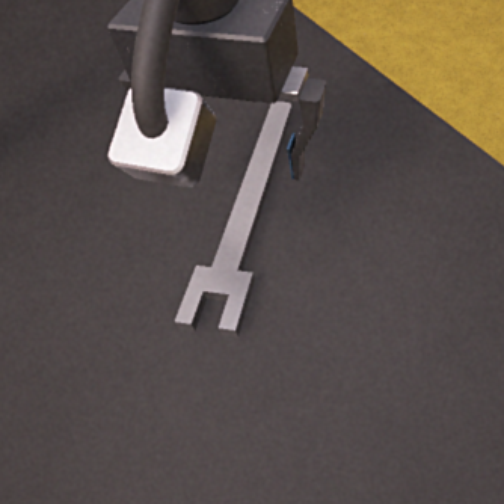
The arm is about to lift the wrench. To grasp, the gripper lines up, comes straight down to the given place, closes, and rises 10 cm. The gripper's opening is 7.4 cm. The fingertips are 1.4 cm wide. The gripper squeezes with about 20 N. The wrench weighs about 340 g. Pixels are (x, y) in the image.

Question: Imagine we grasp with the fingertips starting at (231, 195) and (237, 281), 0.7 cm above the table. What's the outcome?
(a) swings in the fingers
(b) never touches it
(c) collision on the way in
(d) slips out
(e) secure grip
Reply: c
